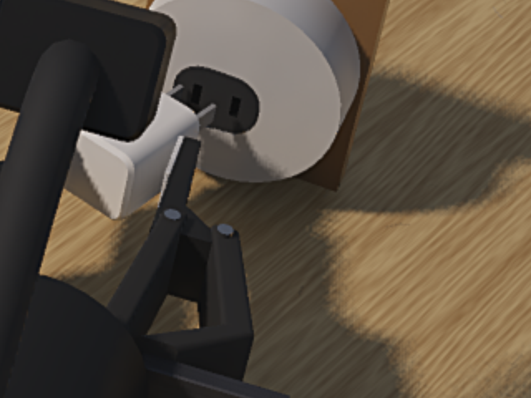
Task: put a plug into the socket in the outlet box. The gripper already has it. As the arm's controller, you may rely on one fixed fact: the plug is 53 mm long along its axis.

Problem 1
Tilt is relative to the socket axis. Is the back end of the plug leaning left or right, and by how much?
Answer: Left, 17°

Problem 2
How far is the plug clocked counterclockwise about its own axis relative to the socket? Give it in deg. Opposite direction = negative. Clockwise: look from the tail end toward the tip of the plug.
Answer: -1

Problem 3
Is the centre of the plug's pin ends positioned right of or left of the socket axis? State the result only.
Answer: Left

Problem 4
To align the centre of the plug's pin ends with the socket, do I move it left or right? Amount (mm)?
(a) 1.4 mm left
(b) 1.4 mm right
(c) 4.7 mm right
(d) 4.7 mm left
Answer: c

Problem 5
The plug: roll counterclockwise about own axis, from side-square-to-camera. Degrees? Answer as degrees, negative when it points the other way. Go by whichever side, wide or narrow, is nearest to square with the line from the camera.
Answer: +33
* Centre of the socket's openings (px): (215, 100)
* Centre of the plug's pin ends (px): (196, 102)
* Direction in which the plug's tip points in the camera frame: [0.67, -0.37, 0.64]
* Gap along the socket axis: 4.1 mm
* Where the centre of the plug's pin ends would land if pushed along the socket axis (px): (201, 95)
